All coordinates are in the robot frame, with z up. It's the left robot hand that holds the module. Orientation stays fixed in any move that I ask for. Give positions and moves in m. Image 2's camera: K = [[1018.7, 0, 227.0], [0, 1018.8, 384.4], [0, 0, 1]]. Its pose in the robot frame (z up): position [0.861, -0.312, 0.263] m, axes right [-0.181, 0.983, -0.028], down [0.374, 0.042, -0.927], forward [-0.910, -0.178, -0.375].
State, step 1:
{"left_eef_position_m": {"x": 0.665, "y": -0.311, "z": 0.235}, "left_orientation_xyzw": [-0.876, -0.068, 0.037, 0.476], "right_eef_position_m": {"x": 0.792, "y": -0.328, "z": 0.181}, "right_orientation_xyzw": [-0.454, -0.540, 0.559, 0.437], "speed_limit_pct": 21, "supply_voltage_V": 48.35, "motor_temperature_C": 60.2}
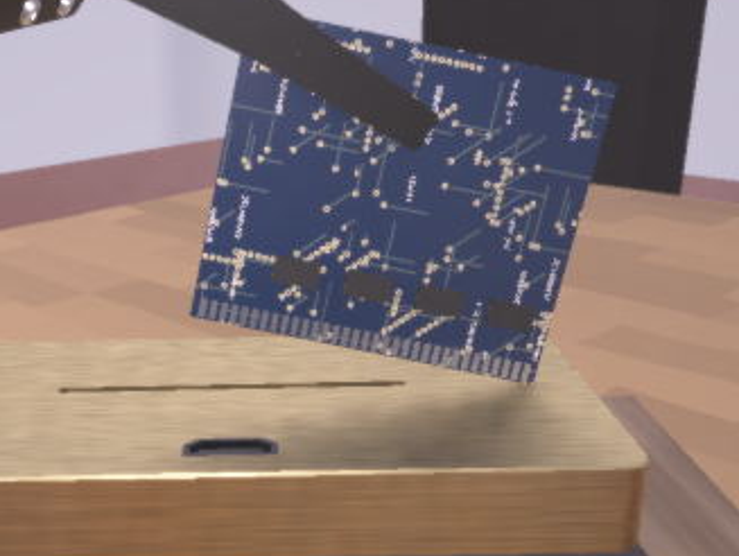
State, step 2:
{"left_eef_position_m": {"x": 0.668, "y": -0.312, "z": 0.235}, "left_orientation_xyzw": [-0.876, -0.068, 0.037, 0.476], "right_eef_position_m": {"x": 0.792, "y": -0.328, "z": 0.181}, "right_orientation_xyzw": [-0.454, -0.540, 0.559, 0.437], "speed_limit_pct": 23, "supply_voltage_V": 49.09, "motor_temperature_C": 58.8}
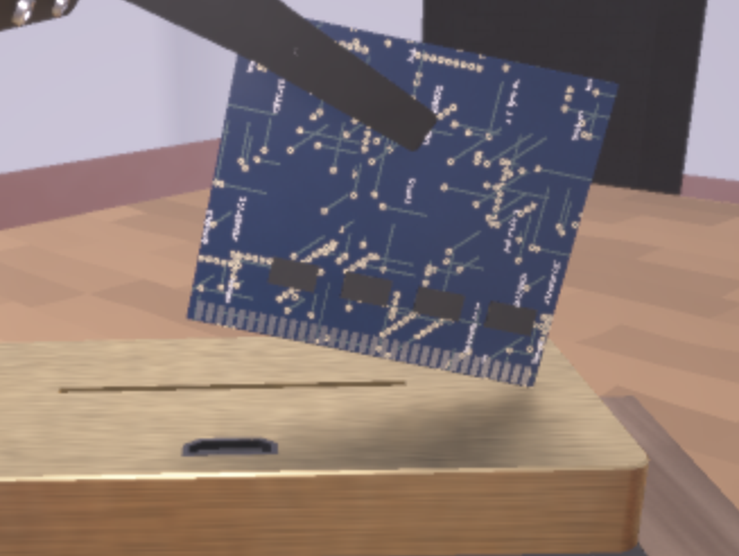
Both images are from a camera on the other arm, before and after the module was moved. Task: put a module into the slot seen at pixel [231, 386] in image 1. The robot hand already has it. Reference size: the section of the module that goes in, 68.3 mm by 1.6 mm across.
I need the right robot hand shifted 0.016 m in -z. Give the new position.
{"x": 0.792, "y": -0.328, "z": 0.165}

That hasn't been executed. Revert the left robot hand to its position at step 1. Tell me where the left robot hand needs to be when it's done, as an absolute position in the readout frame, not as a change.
{"x": 0.665, "y": -0.311, "z": 0.235}
